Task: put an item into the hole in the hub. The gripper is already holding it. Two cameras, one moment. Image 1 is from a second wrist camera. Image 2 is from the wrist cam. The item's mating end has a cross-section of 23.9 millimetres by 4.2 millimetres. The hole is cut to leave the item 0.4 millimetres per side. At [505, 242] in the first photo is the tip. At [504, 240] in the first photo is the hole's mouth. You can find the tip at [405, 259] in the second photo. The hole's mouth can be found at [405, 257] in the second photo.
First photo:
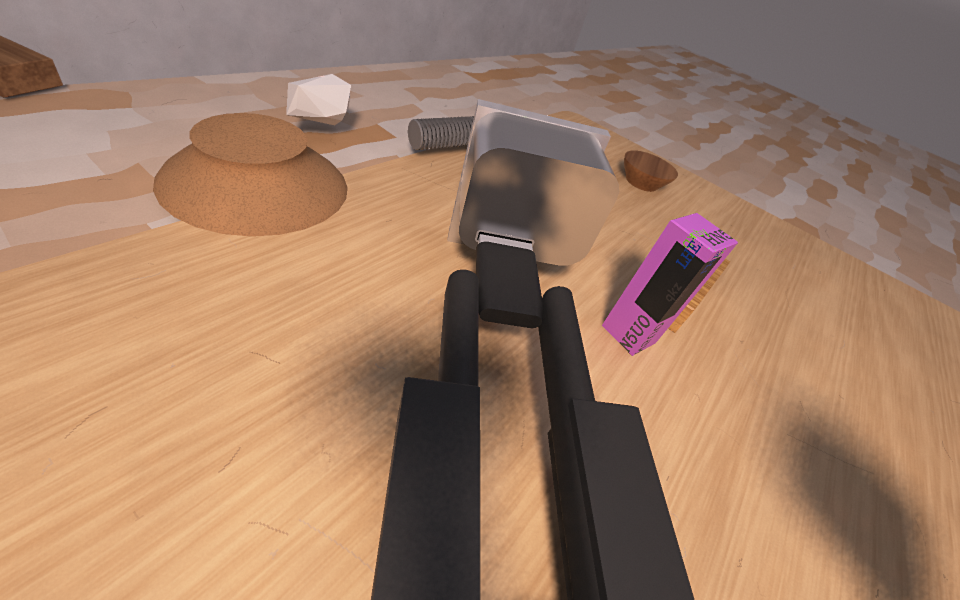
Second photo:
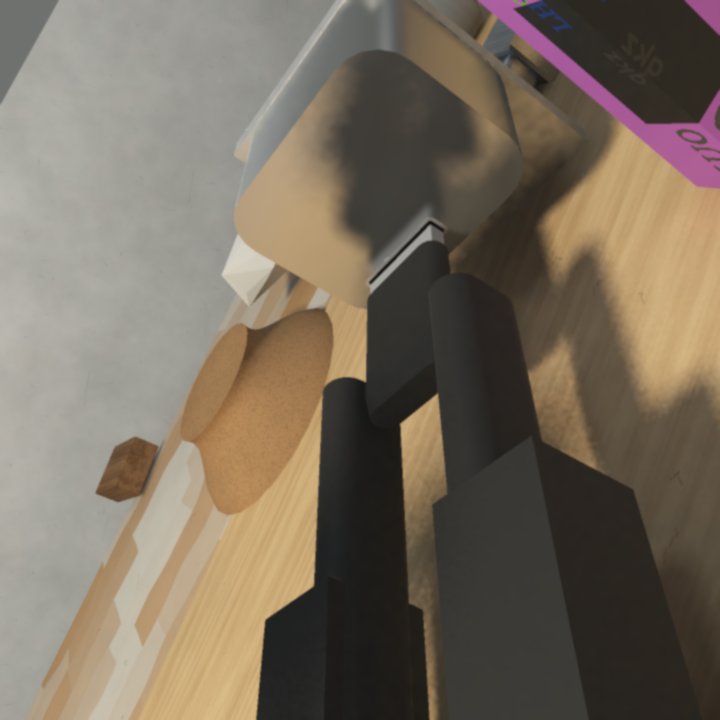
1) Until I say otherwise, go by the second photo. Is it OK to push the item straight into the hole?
Yes. It's lined up and straight, so push it straight in.
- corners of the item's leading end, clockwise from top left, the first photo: [480, 233], [532, 243], [529, 250], [477, 241]
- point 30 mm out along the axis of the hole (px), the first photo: [508, 286]
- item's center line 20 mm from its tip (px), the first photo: [507, 271]
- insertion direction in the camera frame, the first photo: [-0.01, -0.70, 0.71]
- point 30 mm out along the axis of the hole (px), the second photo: [408, 339]
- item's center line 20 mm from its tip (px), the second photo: [408, 312]
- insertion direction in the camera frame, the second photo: [0.02, -0.71, 0.71]
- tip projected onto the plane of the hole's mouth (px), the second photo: [405, 256]
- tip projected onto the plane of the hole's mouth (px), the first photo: [504, 240]
